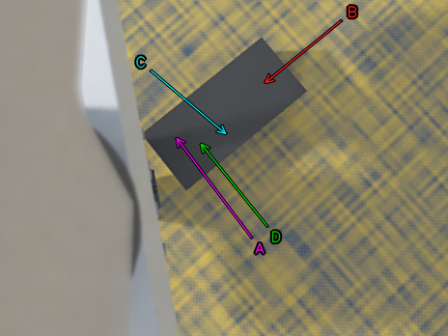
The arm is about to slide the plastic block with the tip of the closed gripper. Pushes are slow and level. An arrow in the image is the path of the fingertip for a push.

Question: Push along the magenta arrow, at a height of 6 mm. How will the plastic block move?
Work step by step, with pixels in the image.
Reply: The push goes from [251, 237] to [177, 138].
In the image, it goes mostly up.
The center of mass is at [224, 115].
The push's line passes left of the center of mass.
Pushing up, left of the center of mass, turns it clockwise.
Answer: It slides, and turns clockwise by about 50° (seen from above).
